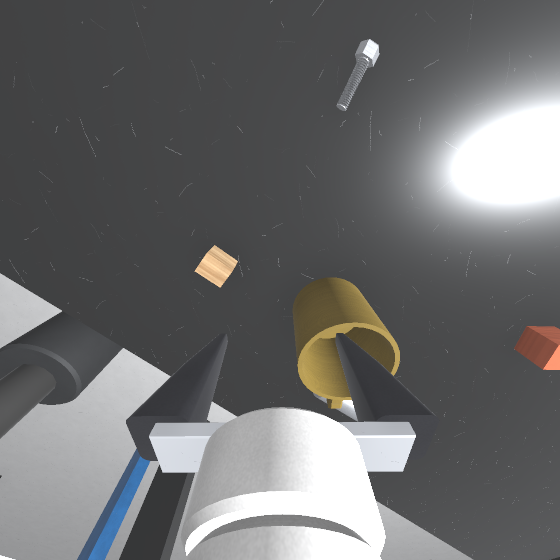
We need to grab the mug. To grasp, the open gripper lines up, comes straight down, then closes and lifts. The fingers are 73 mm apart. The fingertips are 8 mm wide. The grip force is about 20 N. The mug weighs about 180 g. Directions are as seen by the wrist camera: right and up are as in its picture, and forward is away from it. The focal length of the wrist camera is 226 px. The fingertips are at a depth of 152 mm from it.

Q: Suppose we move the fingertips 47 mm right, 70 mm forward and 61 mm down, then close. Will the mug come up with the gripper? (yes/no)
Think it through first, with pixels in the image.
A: Open fingertips: (292, 381) and (366, 380)
Their height above the table: 38 mm
Way in: clear.
The fingers overlap it by 26 mm from their tips.
Width at the pads: 11 mm
Once gripped, the pads press on it head-on.
Weight: about 180 g
Center of mass: (334, 334), 51 mm horizontally from the middle of where it's gripped
The pads can hold that.
Answer: yes
